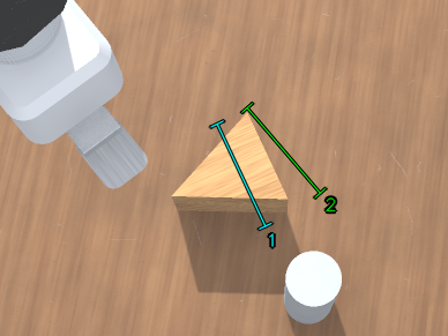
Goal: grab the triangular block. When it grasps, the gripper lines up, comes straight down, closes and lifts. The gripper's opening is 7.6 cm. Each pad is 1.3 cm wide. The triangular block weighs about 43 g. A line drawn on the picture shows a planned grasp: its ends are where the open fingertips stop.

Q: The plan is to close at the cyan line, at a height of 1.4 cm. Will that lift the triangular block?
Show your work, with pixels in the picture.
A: Open fingertips: [217, 124] and [265, 226]
Way in: clear.
The fingers overlap it by 2.1 cm from their tips.
Width at the pads: 5.0 cm
Once gripped, the pads press on it about 25° from head-on.
Weight: about 43 g
Center of mass: [236, 176], 0.3 cm horizontally from the middle of where it's gripped
The pads can hold that.
Answer: Yes.
